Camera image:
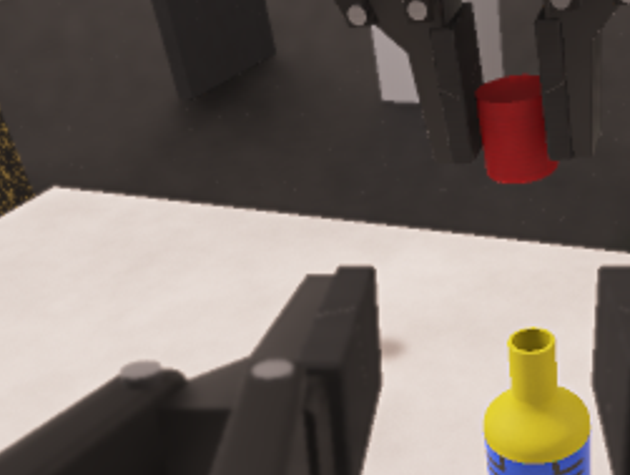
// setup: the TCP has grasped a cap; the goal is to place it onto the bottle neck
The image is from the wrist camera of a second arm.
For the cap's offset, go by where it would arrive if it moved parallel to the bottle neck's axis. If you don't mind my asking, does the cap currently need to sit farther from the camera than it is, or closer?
closer

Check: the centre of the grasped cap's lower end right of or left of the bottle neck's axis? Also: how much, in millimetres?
right, 0.5 mm

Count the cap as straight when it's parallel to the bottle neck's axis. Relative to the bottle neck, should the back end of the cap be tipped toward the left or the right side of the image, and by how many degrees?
Toward the right side, 3 degrees

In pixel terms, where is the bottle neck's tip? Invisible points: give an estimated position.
x=531, y=340

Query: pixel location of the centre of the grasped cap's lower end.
x=522, y=168

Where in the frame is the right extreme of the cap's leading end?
x=558, y=163

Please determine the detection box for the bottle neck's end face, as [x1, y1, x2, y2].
[507, 326, 555, 353]

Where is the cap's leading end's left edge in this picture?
x=487, y=172

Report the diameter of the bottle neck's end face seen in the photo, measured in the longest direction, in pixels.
48 px

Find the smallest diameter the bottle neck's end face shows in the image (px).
27 px

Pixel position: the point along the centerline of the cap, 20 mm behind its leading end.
x=513, y=96

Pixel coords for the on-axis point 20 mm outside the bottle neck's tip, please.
x=527, y=282
